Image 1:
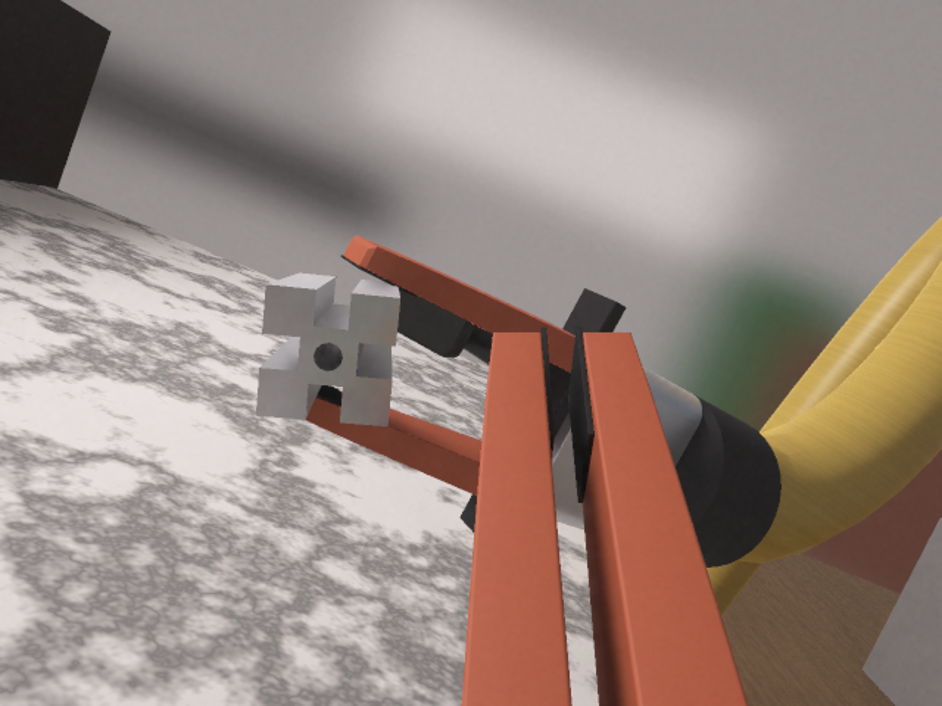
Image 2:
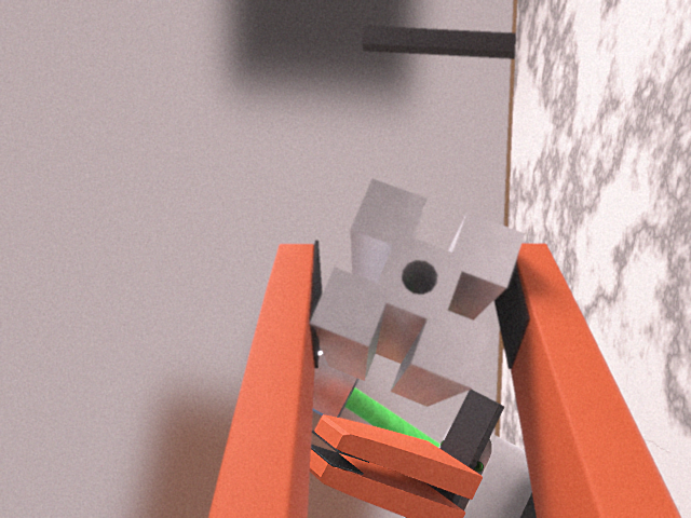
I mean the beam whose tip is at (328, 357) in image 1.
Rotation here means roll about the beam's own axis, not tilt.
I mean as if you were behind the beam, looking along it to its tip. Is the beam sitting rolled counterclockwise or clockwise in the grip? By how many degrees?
22 degrees clockwise

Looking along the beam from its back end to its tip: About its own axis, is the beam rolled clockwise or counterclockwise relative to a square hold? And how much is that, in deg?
22 degrees clockwise

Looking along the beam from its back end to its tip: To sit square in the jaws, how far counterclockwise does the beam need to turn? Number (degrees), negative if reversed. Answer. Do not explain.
22

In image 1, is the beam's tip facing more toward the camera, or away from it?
toward
